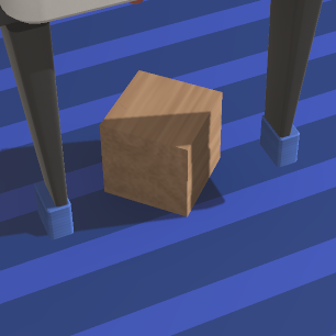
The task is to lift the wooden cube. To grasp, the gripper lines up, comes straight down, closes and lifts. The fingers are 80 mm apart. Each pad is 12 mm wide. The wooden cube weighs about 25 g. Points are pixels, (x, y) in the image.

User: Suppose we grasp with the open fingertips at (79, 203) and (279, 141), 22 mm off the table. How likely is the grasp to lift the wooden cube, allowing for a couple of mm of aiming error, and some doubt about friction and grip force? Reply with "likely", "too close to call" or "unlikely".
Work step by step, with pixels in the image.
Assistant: Way in: clear.
The fingers overlap it by 13 mm from their tips.
They meet a corner or a slope.
That's too steep for friction to hold.
Answer: unlikely
